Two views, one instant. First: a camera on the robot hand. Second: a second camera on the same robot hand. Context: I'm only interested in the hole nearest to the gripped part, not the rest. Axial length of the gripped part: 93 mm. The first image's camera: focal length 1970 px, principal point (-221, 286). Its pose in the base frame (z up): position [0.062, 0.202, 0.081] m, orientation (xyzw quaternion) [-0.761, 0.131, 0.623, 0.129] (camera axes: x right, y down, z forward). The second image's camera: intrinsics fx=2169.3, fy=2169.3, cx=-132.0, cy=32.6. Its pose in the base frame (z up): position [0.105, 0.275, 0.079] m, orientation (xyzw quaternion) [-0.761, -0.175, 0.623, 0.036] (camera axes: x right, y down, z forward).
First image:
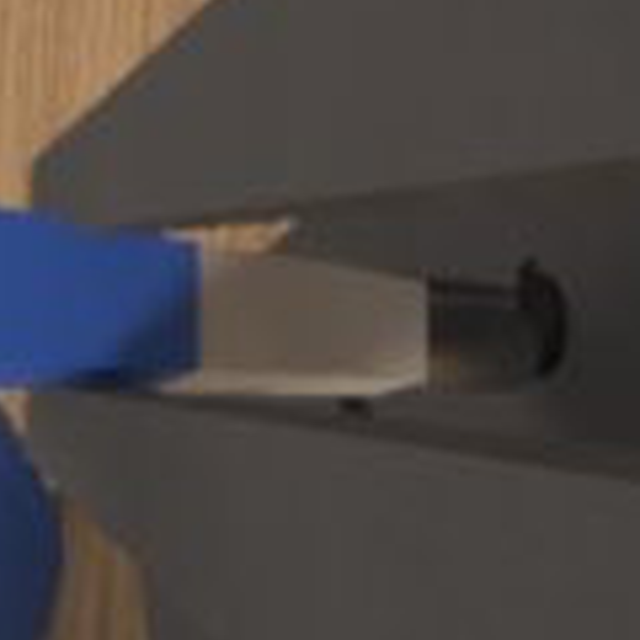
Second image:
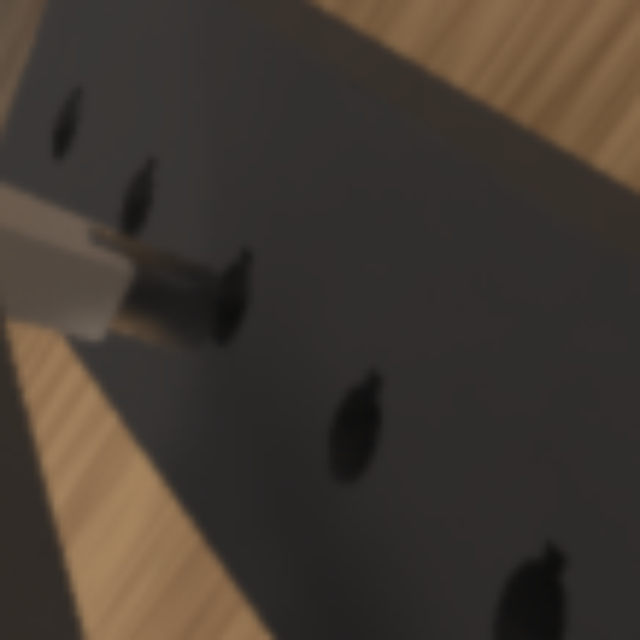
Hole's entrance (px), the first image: (537, 325)
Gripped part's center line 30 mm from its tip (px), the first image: (25, 304)
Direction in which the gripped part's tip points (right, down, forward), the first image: [0.98, 0.09, 0.18]
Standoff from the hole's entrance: 2 mm
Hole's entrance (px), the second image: (229, 302)

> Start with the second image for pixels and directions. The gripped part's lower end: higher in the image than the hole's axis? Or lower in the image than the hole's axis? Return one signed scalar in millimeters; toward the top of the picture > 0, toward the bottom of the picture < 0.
-2

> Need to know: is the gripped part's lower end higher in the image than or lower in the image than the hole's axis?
Lower

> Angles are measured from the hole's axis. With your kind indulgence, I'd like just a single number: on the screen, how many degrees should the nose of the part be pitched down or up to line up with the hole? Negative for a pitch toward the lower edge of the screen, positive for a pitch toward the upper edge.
+3°

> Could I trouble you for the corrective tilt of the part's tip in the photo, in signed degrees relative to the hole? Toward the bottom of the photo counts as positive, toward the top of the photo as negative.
-3°
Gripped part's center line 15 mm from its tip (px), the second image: (13, 255)
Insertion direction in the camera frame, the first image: [0.98, 0.03, 0.19]
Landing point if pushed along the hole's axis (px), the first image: (543, 351)
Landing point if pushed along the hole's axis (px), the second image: (222, 323)
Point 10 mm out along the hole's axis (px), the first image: (380, 320)
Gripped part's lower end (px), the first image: (518, 350)
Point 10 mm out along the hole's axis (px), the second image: (101, 267)
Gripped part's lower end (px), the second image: (202, 318)

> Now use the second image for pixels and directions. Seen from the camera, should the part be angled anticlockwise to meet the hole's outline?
Yes

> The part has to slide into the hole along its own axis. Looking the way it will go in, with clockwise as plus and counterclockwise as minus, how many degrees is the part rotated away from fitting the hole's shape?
+10°

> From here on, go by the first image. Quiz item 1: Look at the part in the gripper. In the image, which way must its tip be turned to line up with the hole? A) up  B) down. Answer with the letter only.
A

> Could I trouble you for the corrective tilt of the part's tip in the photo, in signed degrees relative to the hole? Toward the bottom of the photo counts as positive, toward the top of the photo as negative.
-3°

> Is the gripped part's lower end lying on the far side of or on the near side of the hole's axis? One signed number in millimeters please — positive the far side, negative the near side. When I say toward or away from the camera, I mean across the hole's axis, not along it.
-1
